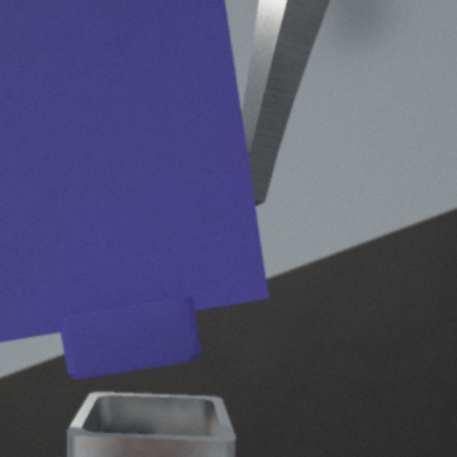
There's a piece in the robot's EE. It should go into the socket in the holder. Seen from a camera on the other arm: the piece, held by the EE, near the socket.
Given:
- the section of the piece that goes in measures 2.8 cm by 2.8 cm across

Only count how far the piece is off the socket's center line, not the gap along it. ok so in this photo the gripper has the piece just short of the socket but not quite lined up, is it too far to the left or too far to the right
too far to the left

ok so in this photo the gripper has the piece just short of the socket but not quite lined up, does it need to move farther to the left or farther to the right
farther to the right

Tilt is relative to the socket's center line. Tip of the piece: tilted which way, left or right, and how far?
11° to the right

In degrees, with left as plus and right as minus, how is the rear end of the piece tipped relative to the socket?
+11°

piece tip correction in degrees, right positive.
-11
